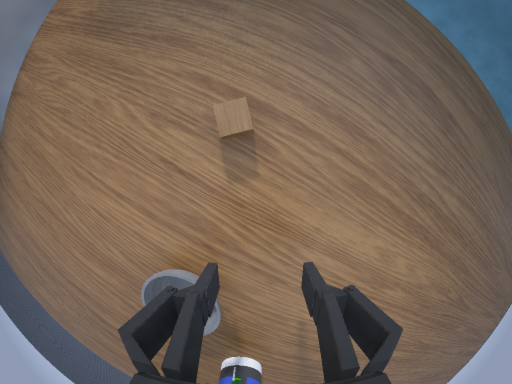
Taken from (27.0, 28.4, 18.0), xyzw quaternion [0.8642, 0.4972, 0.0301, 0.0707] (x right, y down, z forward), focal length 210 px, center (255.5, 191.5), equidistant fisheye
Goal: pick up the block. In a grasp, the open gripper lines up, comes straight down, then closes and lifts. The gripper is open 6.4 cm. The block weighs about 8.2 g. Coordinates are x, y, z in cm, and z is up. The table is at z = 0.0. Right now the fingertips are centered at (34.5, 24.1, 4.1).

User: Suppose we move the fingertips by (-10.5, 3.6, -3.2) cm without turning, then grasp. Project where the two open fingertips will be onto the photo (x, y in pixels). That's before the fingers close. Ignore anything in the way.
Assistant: (196, 134) and (273, 132)

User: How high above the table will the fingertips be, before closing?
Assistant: 0.9 cm

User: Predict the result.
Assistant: It's held firmly, and lifts cleanly.
